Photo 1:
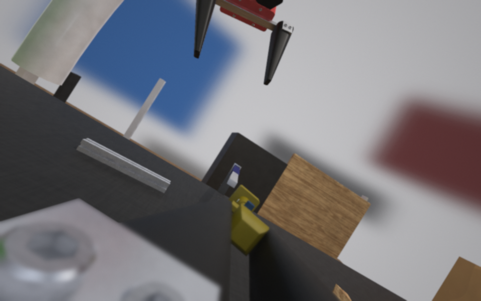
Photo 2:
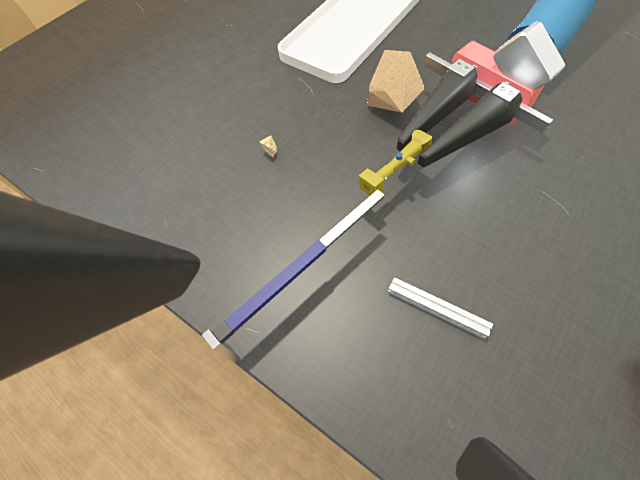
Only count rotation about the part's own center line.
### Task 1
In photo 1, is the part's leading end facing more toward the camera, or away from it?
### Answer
Away
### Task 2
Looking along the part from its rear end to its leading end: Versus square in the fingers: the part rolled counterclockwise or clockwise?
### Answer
Clockwise
